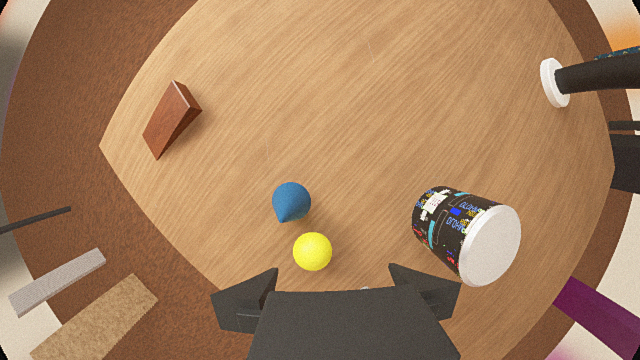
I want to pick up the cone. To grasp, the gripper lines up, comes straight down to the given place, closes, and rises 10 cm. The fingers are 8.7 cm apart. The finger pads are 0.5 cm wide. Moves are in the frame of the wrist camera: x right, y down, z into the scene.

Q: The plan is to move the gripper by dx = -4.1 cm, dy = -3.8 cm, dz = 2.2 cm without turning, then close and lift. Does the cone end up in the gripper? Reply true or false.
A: true

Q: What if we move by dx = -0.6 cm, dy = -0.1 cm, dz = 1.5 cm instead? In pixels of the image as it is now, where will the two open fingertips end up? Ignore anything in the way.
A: (275, 261) and (377, 258)

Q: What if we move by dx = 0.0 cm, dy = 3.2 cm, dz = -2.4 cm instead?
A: (275, 319) and (393, 313)

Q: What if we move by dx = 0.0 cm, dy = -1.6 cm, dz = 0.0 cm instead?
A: (277, 251) and (389, 247)

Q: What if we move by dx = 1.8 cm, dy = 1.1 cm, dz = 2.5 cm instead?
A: (303, 270) and (398, 265)

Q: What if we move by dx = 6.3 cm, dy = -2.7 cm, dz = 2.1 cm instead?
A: (356, 230) and (445, 223)

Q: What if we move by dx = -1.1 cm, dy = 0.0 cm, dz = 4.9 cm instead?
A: (276, 250) and (363, 248)

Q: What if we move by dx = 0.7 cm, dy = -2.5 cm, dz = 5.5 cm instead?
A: (293, 225) and (380, 222)

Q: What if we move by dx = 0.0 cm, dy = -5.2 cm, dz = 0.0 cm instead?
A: (276, 204) and (391, 201)
